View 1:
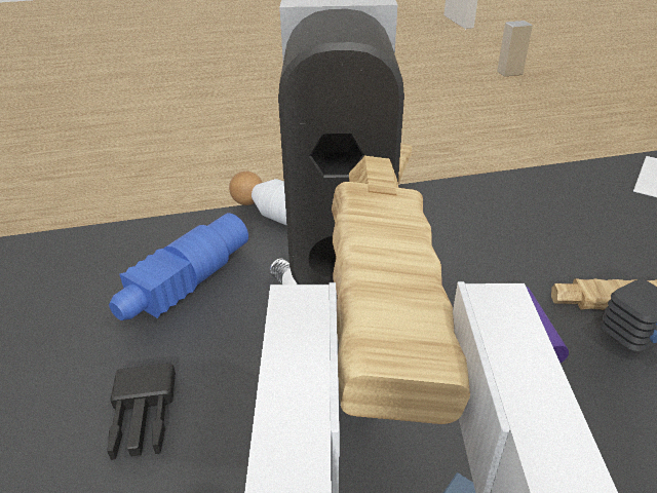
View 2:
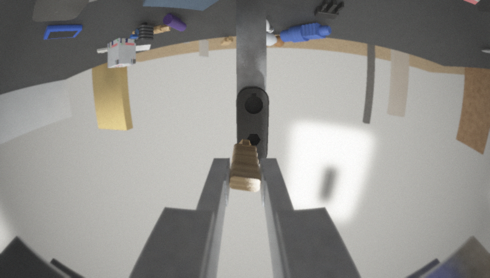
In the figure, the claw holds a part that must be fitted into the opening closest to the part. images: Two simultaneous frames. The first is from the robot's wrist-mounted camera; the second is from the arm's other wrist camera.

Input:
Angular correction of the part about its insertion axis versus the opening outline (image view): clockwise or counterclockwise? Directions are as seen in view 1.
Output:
counterclockwise
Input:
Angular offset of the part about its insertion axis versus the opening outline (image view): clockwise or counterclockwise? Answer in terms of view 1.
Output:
clockwise
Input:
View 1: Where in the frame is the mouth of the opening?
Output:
(336, 156)
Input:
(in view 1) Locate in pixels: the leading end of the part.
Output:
(372, 175)
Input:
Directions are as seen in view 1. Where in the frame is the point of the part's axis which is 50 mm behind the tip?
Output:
(395, 332)
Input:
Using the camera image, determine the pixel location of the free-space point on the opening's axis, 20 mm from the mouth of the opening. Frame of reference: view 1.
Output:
(338, 199)
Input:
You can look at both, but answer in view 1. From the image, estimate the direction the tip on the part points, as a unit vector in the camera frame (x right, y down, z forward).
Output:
[0.00, -0.59, 0.81]
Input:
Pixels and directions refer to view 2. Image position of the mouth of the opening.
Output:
(253, 139)
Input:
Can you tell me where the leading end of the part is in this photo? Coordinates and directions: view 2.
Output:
(244, 144)
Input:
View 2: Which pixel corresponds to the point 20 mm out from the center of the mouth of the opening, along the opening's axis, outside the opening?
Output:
(254, 147)
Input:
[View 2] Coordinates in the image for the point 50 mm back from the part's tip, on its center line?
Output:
(244, 172)
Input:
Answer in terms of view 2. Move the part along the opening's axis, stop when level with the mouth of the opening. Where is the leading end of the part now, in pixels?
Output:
(245, 140)
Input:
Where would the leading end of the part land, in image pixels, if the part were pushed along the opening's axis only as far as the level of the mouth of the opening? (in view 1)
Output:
(369, 153)
